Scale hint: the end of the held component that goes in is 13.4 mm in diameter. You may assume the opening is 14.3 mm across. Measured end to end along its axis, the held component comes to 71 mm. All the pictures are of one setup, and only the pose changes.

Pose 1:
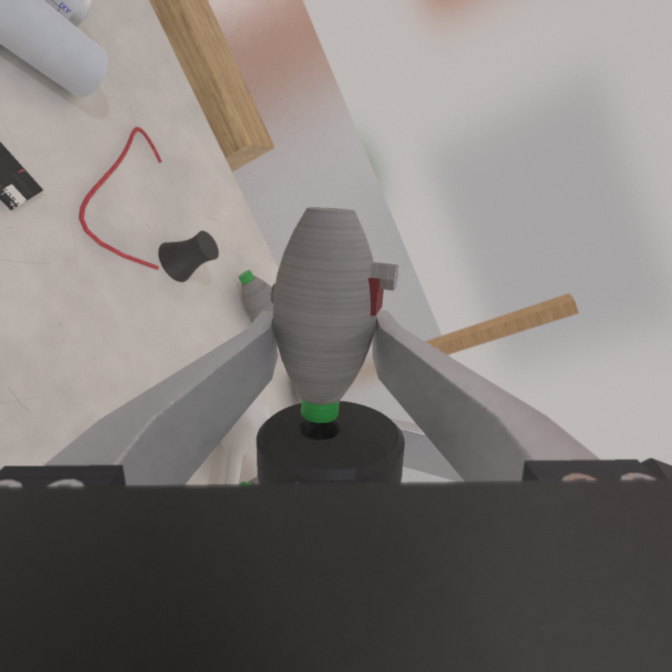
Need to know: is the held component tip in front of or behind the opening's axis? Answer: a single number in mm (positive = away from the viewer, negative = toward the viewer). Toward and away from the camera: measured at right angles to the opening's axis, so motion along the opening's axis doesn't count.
0.4
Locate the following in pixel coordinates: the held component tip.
(319, 414)
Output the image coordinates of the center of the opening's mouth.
(319, 428)
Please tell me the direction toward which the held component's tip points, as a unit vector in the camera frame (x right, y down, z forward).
[-0.06, 0.95, 0.31]
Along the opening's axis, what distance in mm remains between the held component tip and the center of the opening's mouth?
5.7 mm

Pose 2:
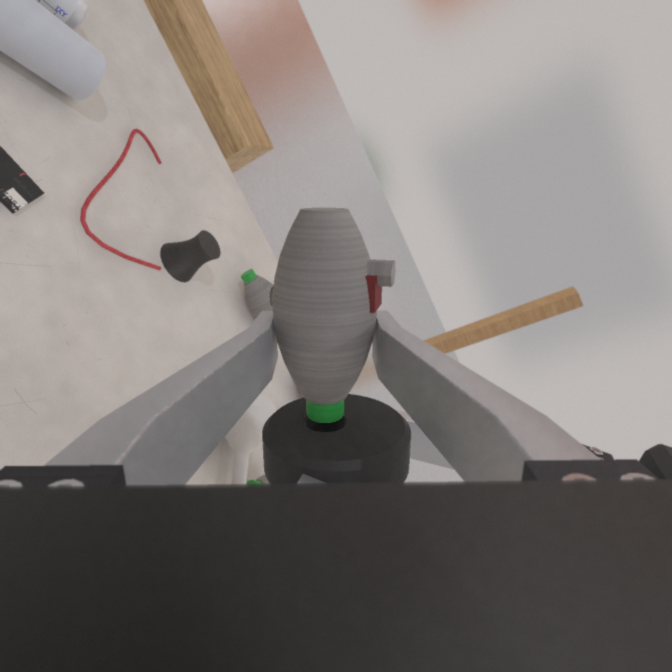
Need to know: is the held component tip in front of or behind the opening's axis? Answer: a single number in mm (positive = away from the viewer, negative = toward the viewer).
0.0
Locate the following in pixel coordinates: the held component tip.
(325, 414)
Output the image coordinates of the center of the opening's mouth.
(325, 421)
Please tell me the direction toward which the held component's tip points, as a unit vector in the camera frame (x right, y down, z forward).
[0.00, 0.95, 0.32]
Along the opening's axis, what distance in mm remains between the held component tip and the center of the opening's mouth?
2.9 mm

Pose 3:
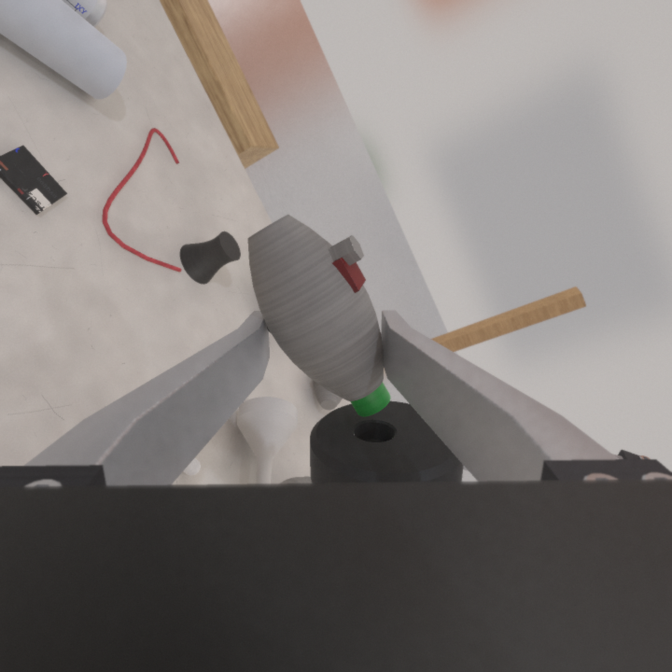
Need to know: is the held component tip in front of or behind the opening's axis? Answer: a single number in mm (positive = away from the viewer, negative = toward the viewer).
5.4
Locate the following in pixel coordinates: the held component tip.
(374, 405)
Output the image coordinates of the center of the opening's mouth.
(374, 430)
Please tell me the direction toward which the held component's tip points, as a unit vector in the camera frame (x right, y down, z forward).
[0.50, 0.84, 0.24]
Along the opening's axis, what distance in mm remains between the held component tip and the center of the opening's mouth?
7.0 mm
